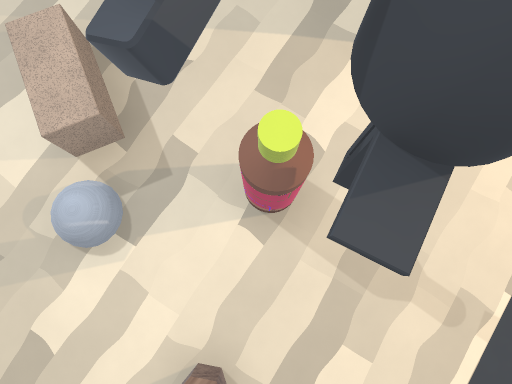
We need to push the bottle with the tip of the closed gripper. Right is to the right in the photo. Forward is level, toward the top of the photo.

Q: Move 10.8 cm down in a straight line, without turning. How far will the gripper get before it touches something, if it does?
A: All the way
